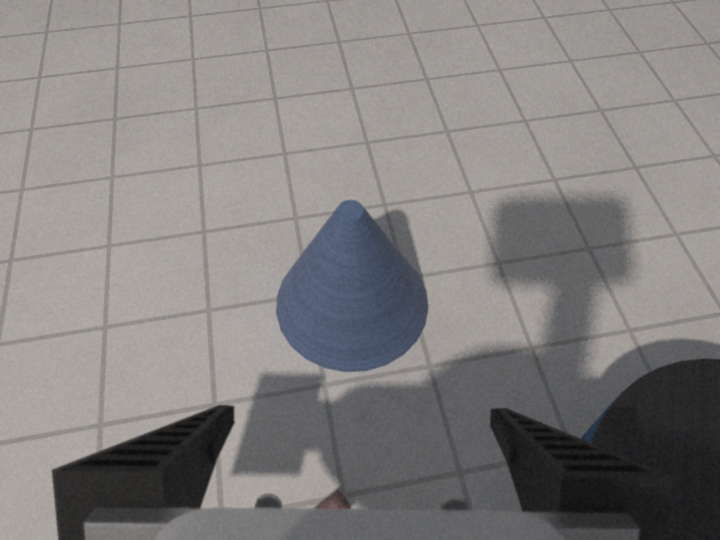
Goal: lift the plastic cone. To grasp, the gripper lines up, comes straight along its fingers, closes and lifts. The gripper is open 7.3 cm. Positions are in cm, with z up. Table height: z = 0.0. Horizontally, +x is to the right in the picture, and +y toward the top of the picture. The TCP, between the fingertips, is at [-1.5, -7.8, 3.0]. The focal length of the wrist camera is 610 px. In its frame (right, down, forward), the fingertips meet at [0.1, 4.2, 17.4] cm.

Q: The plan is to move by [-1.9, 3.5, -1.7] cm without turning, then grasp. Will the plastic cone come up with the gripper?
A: No

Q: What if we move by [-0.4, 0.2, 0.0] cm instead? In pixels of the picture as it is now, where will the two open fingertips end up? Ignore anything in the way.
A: [221, 407] and [475, 409]

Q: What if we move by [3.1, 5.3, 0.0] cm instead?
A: [345, 262] and [563, 264]

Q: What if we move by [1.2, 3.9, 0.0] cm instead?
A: [287, 298] and [514, 300]
